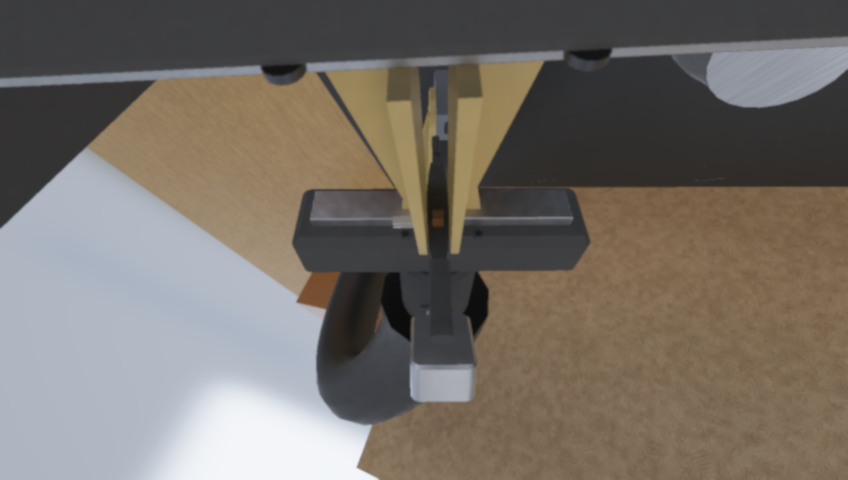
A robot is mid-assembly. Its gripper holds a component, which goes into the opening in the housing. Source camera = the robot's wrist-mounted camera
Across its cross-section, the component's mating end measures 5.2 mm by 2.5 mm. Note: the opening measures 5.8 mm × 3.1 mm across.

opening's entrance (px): (448, 128)
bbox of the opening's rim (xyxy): [443, 121, 453, 134]
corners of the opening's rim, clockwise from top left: (444, 121), (453, 121), (452, 134), (443, 134)
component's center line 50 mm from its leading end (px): (440, 296)
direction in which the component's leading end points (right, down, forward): [-0.01, -0.88, 0.47]

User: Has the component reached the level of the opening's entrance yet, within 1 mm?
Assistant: no
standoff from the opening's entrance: 15.2 mm
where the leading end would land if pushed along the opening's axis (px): (434, 107)

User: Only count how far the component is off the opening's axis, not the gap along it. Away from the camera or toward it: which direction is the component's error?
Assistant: Toward the camera.

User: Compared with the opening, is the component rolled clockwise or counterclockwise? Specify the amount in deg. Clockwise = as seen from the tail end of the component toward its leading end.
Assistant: counterclockwise, 3°

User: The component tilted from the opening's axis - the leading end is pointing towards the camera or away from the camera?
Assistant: towards
